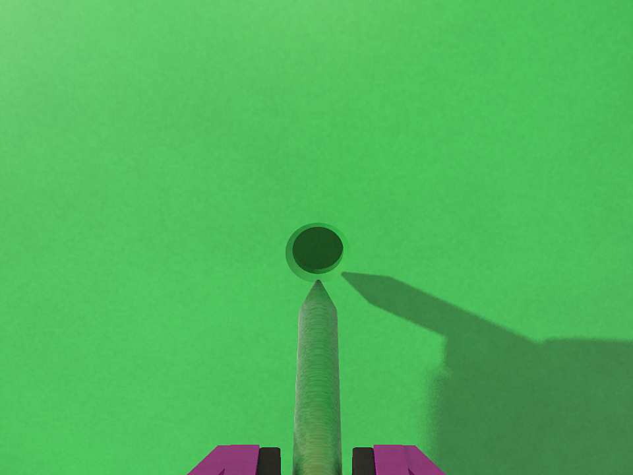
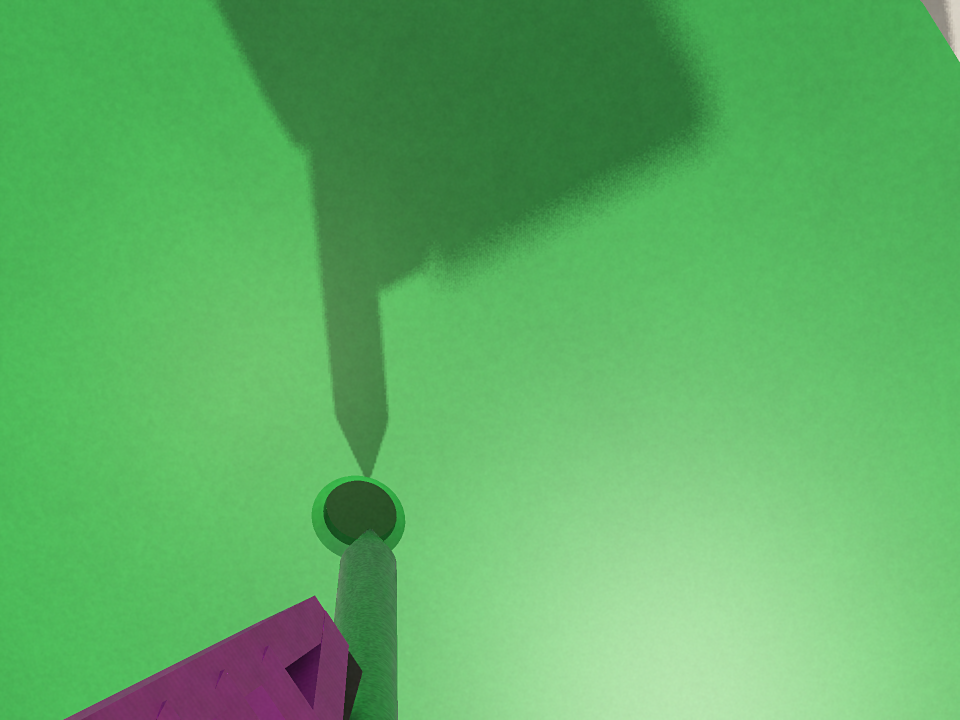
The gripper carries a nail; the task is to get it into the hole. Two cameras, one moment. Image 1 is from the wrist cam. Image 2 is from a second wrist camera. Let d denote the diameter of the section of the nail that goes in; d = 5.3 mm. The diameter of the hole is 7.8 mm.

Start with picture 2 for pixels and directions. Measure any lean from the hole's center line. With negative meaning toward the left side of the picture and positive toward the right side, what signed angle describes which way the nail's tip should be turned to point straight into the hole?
+6°

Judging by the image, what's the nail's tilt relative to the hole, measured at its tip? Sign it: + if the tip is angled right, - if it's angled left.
-6°

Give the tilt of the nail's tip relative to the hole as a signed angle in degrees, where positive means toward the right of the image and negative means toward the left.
-6°

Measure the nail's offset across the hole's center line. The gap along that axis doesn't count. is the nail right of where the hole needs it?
yes

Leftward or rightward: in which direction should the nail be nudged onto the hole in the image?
Leftward

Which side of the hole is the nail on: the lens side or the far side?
the lens side

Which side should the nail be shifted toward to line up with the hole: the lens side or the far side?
the far side

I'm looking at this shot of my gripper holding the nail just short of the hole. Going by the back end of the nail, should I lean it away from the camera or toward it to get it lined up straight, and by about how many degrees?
Away from the camera, 6°

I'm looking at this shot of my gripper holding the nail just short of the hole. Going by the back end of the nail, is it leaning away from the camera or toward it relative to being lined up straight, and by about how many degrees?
Toward the camera, 6°
